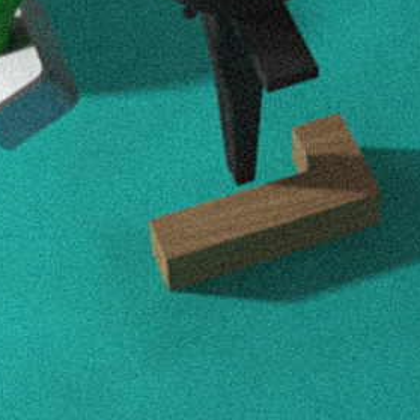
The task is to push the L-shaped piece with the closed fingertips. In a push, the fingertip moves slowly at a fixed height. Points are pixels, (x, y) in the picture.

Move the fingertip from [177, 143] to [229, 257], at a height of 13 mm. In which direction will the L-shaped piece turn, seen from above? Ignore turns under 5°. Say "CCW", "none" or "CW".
CCW
